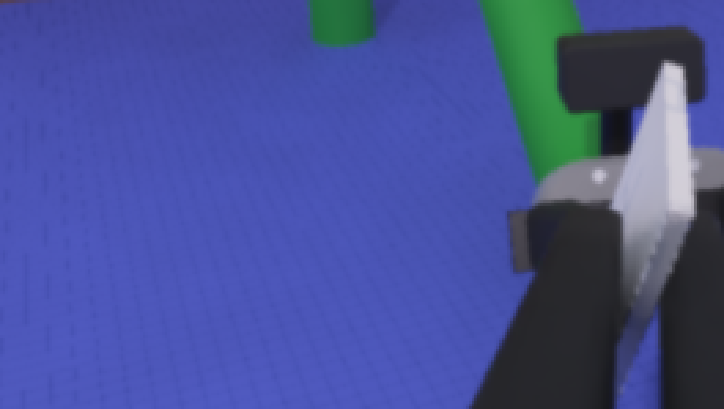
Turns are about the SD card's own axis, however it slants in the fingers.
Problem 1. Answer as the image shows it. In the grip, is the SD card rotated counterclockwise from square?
No
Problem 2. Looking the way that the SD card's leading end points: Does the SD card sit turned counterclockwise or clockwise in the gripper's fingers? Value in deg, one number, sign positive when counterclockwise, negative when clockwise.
-17.9
